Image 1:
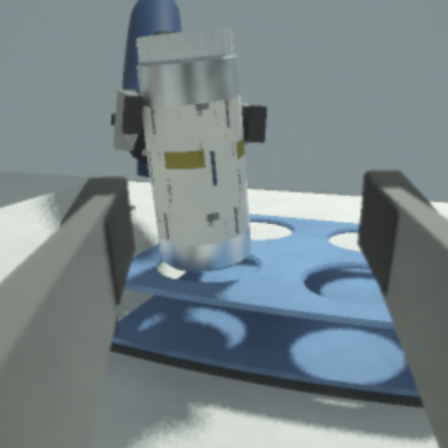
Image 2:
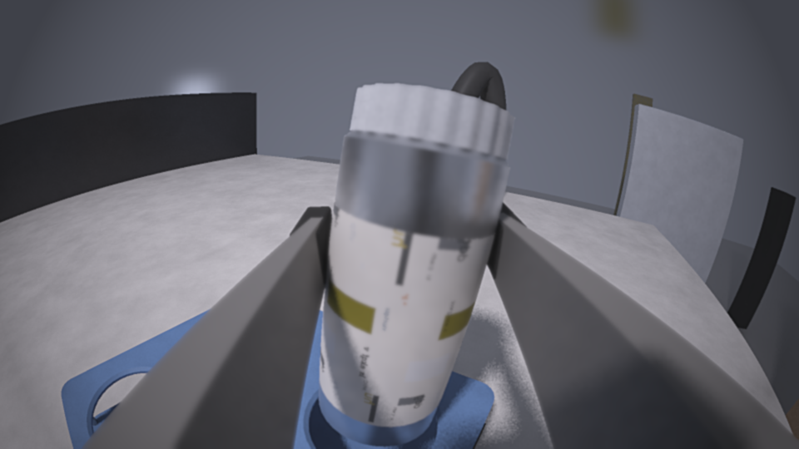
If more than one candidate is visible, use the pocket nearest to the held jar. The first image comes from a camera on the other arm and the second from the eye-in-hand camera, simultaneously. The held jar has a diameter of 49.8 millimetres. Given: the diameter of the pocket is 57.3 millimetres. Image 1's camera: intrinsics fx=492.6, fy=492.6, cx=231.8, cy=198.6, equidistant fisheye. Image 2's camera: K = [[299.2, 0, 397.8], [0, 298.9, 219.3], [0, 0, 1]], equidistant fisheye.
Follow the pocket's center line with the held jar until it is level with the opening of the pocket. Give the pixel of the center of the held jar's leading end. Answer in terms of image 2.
[376, 411]

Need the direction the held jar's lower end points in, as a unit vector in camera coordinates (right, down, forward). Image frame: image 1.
[0.08, 0.95, 0.32]

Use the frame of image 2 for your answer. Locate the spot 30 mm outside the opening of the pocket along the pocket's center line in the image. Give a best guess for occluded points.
[373, 378]

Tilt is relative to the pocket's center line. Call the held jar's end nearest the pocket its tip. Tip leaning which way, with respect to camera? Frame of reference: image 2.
Toward the camera.

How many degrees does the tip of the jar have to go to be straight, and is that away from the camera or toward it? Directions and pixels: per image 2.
5.6°, away from the camera

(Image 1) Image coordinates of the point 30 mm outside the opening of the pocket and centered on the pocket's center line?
[207, 211]

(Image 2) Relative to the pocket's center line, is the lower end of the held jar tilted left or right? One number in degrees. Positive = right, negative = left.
-6.9

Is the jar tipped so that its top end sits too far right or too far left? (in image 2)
right

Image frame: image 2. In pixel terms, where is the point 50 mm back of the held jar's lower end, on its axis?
[396, 309]

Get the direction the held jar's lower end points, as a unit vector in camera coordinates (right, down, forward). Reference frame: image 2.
[-0.17, 0.96, 0.24]

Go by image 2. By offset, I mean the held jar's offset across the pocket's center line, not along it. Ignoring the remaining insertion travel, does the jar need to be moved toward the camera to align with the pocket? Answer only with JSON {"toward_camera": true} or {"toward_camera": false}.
{"toward_camera": true}

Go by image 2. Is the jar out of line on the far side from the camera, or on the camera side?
On the far side from the camera, 4.5 mm.

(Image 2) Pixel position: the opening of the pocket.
[373, 418]

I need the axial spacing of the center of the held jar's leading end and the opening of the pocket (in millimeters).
7.0 mm

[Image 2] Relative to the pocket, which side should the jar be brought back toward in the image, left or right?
Left

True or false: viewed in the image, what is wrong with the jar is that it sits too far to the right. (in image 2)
True

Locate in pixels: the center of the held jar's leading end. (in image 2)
[376, 402]

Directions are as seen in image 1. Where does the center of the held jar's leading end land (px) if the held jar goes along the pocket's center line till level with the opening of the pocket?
[206, 265]

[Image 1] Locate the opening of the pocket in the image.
[207, 262]

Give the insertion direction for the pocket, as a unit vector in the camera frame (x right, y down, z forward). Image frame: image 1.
[-0.01, 0.98, 0.20]

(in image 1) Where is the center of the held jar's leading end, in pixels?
[206, 253]

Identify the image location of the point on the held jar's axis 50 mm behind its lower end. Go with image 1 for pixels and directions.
[197, 165]
